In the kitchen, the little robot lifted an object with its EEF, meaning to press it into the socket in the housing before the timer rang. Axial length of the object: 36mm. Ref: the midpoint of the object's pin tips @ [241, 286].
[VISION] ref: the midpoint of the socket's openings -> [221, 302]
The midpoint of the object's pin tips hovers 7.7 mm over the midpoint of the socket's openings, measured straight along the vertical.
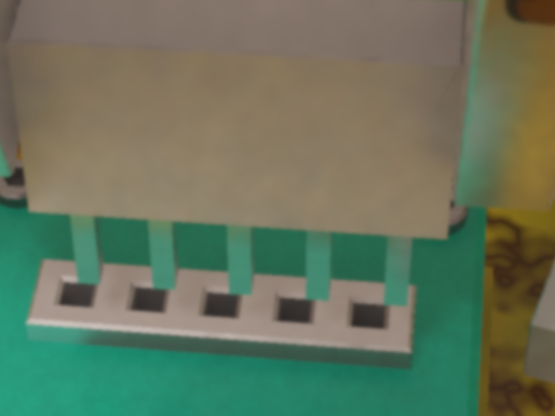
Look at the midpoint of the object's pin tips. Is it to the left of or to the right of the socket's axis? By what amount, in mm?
2.2 mm right

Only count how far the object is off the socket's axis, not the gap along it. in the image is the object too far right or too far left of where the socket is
too far right

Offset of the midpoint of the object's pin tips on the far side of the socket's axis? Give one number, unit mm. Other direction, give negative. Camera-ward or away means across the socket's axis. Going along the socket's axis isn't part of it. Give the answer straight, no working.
-4.8
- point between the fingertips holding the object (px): [238, 94]
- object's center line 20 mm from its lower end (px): [238, 147]
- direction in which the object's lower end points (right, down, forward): [0.07, 0.66, 0.75]
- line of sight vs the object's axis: 42.4°
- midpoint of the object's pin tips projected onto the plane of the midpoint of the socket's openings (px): [242, 334]
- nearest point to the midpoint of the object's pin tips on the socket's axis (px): [219, 253]
